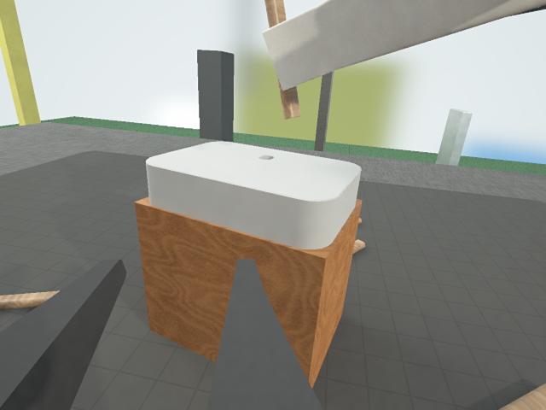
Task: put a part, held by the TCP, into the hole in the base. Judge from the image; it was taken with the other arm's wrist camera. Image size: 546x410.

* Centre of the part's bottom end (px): (292, 118)
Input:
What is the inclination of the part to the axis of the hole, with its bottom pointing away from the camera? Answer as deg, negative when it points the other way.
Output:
-7.2
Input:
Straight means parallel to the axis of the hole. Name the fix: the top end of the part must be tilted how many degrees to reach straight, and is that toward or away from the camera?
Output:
7.2 degrees toward the camera
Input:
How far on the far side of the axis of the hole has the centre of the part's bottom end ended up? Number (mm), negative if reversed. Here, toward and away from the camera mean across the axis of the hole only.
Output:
-5
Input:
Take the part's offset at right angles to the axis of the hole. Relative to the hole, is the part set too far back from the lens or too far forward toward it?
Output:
Too far forward toward the lens, 5 mm.
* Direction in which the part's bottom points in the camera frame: [0.17, 0.95, 0.25]
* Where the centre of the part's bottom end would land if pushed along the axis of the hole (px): (289, 161)
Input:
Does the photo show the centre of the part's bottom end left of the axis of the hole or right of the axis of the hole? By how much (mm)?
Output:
Right, 10 mm
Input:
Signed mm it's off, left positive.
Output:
-10 mm
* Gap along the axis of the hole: 18 mm
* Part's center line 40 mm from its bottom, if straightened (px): (301, 1)
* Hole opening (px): (267, 157)
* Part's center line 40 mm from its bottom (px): (275, 7)
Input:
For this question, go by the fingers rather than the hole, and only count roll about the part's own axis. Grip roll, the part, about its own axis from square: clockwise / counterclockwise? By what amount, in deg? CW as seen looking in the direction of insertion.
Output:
Clockwise, 30.1 degrees
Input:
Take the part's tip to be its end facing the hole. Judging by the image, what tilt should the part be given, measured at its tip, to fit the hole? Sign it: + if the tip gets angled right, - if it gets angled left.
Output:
-13.7°
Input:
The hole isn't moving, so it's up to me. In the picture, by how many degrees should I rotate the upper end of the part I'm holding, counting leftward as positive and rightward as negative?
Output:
-13.7°
